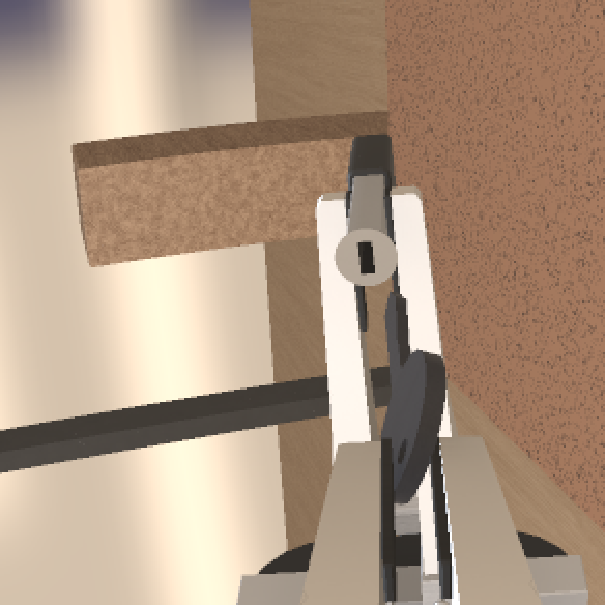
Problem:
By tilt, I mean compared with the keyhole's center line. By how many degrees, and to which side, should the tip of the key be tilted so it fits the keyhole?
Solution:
4° to the right

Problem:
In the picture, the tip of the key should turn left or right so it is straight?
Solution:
right

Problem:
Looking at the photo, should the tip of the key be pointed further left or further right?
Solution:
It should be pointed further right.

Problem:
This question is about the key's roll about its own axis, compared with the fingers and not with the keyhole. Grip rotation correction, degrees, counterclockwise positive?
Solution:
+22°

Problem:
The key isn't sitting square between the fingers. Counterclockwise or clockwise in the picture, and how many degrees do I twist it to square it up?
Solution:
Counterclockwise, 22°

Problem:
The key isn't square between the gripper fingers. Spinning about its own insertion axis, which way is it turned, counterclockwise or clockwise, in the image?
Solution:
clockwise

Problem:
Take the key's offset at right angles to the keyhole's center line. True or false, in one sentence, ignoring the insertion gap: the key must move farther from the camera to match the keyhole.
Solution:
False, it must not move farther from the camera.

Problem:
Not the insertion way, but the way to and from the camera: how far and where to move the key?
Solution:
5 mm closer to the camera

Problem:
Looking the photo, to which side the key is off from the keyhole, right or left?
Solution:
Right

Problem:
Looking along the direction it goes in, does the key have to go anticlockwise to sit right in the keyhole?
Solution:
Yes
